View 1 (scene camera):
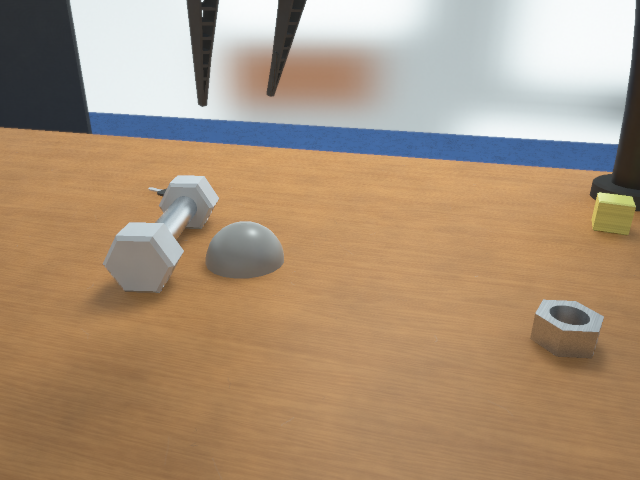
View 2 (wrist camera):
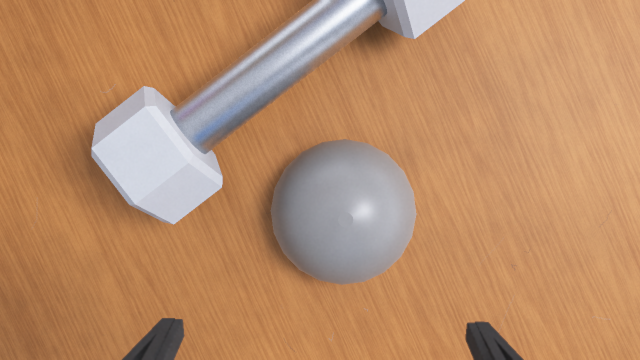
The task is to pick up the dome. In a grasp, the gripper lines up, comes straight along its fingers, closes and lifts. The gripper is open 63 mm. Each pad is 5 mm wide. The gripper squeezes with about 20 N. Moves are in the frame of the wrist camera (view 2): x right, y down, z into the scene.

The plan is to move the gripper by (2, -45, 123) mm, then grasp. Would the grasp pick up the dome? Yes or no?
No
